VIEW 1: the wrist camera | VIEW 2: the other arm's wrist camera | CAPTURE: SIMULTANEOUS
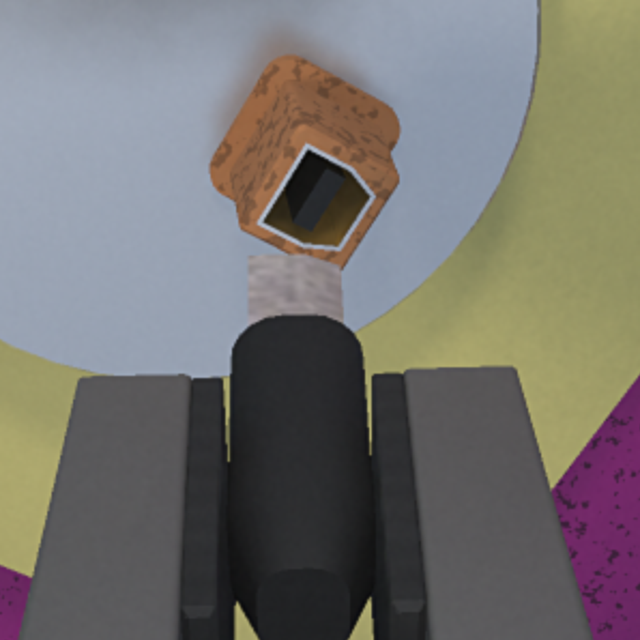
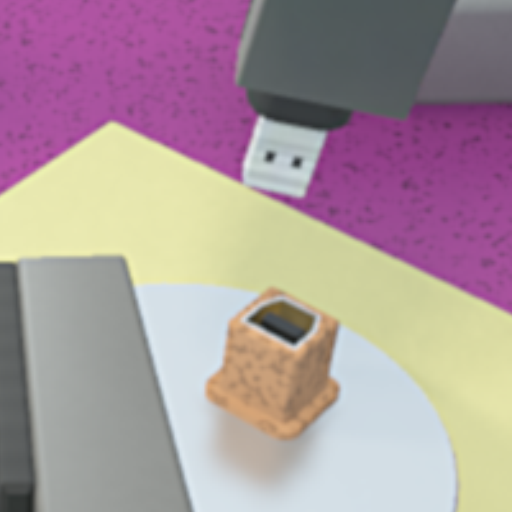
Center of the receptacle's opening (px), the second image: [284, 320]
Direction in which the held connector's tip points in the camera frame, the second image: [-0.12, 0.67, 0.73]
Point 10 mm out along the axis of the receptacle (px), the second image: [294, 266]

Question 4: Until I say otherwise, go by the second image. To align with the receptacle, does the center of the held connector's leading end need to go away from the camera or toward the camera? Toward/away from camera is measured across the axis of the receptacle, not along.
Away

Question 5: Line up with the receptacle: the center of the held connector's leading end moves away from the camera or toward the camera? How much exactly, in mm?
Away, 6 mm
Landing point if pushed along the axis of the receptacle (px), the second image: [247, 339]

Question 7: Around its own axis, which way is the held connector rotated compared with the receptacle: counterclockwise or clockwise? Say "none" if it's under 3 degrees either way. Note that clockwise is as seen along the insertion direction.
Counterclockwise

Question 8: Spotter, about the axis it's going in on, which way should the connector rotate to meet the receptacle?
Clockwise
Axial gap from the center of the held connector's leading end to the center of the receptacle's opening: 29 mm
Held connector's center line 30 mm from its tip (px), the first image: [301, 543]
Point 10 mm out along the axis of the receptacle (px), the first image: [332, 248]
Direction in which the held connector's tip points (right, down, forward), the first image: [-0.02, -0.63, 0.77]
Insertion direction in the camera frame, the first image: [-0.11, -0.53, 0.84]

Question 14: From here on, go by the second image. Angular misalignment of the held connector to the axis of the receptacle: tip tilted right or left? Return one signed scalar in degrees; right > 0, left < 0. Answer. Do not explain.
-7.6

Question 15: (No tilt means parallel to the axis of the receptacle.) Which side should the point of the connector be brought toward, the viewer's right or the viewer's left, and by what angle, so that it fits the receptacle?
The viewer's right, 7.6°

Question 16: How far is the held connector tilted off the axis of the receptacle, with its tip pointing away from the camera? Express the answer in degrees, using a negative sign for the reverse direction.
4.7
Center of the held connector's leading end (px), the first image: [295, 294]
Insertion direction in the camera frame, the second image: [-0.01, 0.75, 0.66]
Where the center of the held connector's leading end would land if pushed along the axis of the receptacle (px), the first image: [264, 157]
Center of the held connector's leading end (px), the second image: [273, 174]
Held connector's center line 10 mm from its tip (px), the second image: [293, 116]
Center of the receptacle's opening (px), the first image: [319, 203]
